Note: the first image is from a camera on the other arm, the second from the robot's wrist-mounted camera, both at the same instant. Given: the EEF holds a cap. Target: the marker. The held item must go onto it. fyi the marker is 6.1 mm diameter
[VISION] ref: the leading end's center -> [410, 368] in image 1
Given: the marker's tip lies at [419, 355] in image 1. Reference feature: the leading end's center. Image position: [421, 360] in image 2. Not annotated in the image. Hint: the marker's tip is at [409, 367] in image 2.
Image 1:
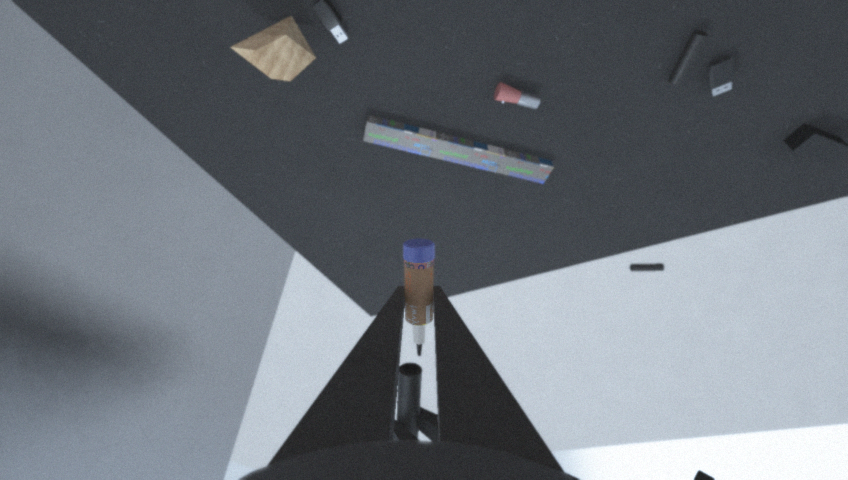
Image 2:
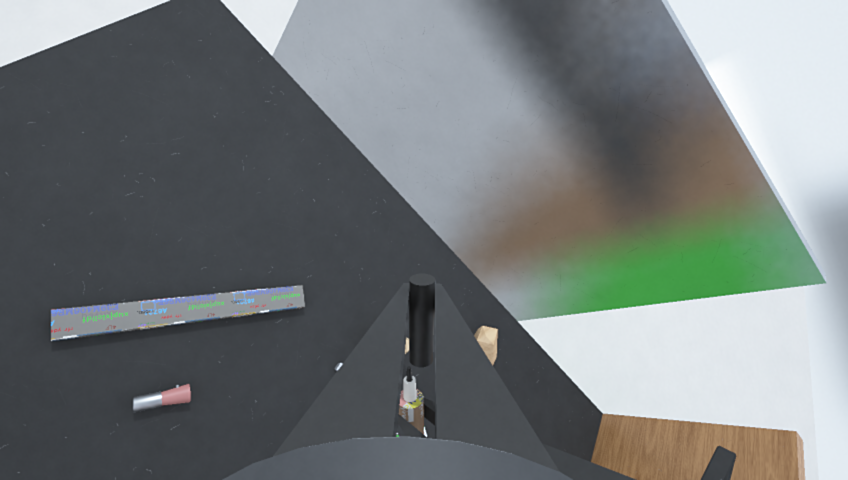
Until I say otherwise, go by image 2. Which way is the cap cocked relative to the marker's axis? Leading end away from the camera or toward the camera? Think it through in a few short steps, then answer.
If it were straight, the cap would be seen about 49° from end-on
It's seen about 52° from end-on
Its rear end leans 52 - 49 = 3° away from the camera, so its leading end points toward the camera
Final answer: Toward
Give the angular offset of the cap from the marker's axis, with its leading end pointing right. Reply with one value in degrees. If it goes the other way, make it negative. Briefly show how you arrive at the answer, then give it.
Leading end at [421, 360]
30 mm back along its center line: [422, 300]
If it were straight, that would be at [419, 302]
The difference has a component of 2.5 px right
At about 2.42 px/mm, that's 2.5 / 2.42 = 1.0 mm
Its rear end leans asin(1.0 / 30) = 2° that way, so its leading end points left
Final answer: -2
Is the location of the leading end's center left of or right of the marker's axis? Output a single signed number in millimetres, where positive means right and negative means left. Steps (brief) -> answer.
Leading end at [421, 360], marker at [409, 367]
Gap along the axis ≈ 4.4 mm
Pushed straight on, it lands at [421, 367]
Its miss has a component of 12.3 px right
Scale that way ≈ 2.23 px/mm
Offset = 12.3 / 2.23 = 5.5 mm
Final answer: +5.5
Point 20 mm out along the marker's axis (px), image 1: [419, 393]
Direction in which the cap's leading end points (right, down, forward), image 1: [0.05, -0.96, -0.29]
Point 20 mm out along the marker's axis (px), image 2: [407, 331]
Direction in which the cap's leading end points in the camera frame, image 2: [-0.02, 0.93, 0.37]
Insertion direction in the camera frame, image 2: [0.02, 0.91, 0.41]
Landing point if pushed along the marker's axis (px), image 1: [410, 360]
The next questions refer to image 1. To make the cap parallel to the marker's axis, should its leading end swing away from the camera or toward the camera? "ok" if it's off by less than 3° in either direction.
ok
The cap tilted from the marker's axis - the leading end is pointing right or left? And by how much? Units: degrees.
3° right
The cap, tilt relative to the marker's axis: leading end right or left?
Right
